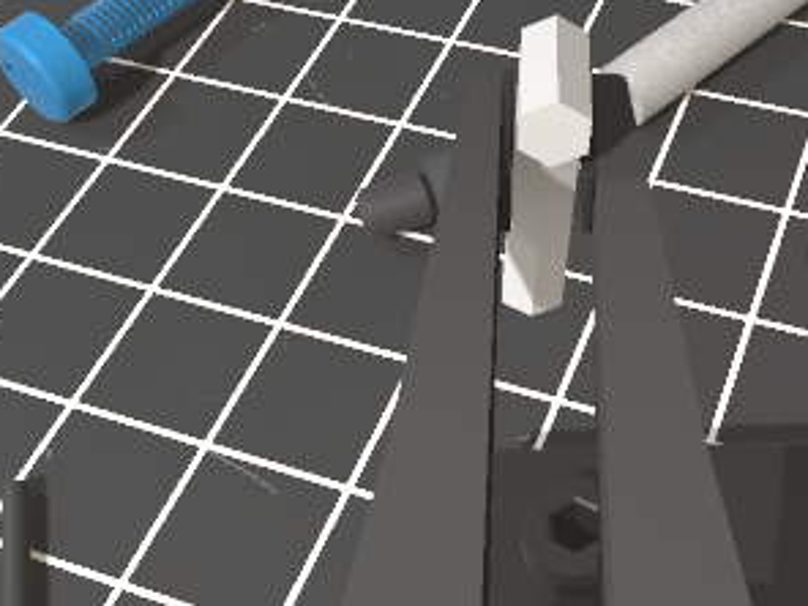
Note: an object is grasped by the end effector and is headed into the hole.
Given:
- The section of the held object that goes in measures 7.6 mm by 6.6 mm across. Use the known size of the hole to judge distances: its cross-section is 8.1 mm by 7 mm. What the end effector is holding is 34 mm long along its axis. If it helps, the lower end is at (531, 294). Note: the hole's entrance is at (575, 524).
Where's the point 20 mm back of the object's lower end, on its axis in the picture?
(545, 152)
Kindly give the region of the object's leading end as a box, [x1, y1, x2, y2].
[505, 275, 556, 314]
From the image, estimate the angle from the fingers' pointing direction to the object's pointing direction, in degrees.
98
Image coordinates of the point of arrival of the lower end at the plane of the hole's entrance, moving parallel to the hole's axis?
(555, 532)
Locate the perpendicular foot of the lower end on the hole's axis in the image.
(556, 285)
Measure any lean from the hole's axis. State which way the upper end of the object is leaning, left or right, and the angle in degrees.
Right, 8 degrees
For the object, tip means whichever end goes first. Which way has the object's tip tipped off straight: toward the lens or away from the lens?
Toward the lens, by 7°.
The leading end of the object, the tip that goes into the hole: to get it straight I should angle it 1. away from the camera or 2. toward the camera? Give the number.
1
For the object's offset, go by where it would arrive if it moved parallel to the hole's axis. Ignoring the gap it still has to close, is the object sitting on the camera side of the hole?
Yes
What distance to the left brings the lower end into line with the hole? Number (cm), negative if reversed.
-0.29
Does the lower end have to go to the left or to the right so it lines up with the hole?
right
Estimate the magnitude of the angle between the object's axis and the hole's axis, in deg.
11
